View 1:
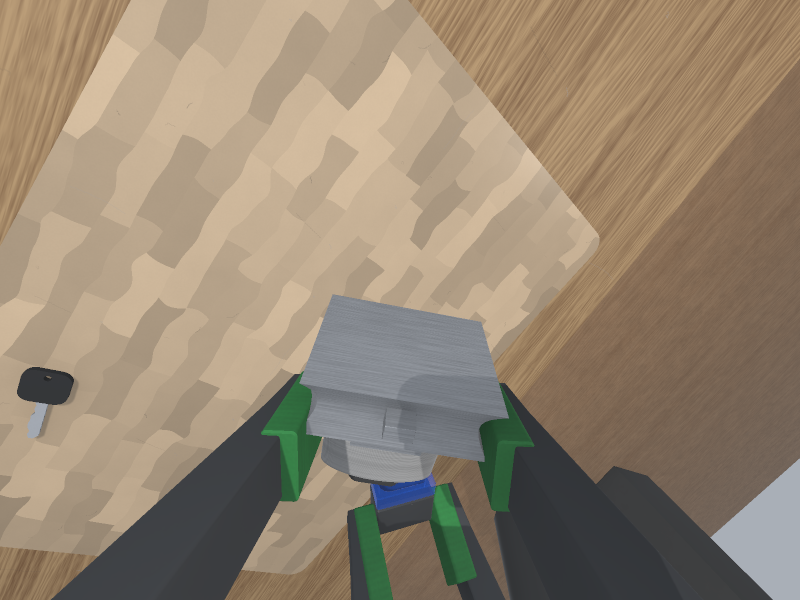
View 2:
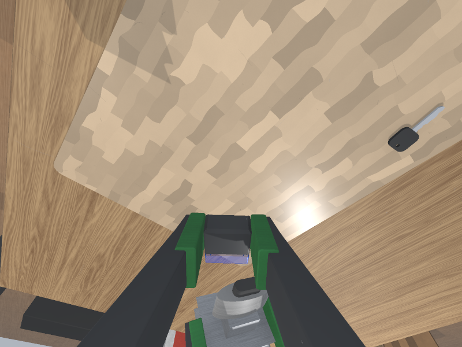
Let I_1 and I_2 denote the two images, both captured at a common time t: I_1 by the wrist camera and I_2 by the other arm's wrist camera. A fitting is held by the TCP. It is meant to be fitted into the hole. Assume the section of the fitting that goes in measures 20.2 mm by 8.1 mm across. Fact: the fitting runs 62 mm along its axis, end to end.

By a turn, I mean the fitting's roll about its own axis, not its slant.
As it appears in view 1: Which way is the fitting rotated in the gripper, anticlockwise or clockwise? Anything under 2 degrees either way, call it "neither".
neither

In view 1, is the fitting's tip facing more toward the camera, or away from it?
Away
